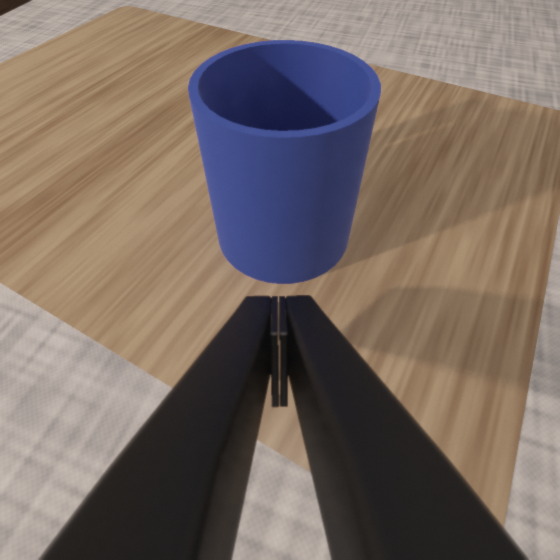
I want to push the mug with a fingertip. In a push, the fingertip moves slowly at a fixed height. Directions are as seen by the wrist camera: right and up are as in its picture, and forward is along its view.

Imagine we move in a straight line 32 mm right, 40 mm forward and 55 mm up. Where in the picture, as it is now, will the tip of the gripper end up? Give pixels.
(346, 197)

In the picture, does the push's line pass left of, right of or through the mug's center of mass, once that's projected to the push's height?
Right of it

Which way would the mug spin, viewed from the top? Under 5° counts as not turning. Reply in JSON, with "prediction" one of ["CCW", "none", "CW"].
{"prediction": "CCW"}
